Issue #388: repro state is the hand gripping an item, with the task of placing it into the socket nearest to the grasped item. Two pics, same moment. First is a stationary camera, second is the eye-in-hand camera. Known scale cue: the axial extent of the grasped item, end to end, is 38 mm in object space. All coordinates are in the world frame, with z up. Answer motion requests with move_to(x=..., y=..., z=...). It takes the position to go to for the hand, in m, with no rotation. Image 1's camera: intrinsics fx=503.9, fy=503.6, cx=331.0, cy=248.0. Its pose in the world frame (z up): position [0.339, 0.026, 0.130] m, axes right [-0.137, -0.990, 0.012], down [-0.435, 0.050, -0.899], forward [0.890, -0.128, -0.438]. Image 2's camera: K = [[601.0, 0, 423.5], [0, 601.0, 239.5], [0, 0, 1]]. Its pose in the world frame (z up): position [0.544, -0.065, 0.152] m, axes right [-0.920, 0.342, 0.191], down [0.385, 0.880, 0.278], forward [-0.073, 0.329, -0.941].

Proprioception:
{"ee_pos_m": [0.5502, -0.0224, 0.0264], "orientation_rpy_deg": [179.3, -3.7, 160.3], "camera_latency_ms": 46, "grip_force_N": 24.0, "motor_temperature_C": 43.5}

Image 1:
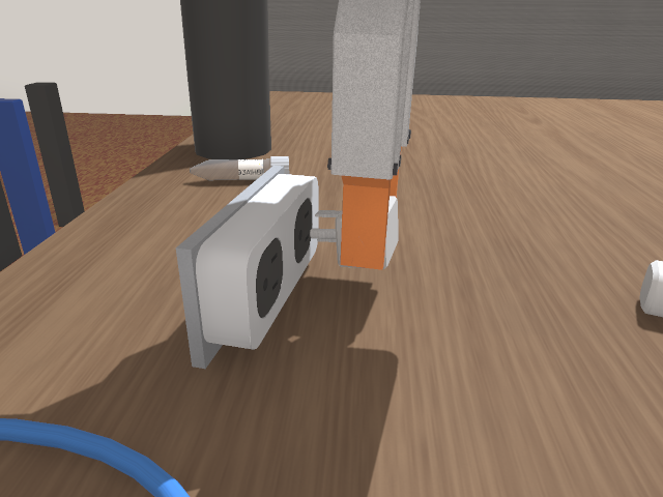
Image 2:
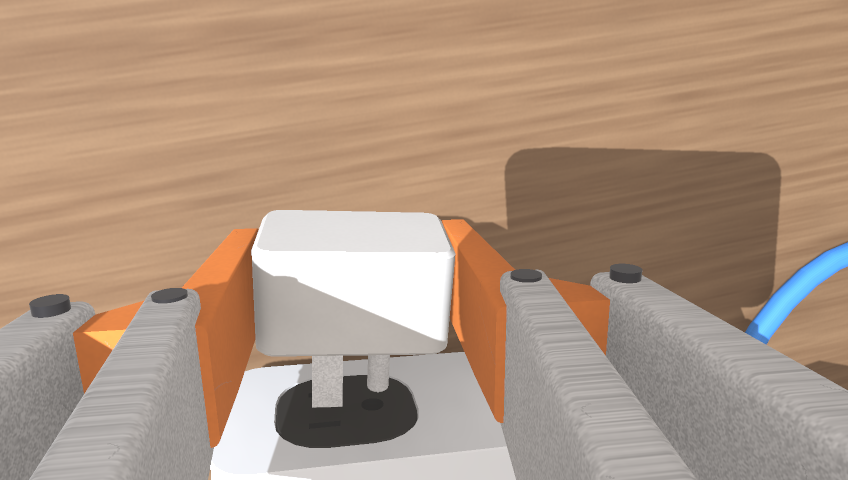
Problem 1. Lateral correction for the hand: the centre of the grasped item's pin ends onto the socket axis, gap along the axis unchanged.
move_to(x=0.5512, y=-0.0228, z=0.0247)
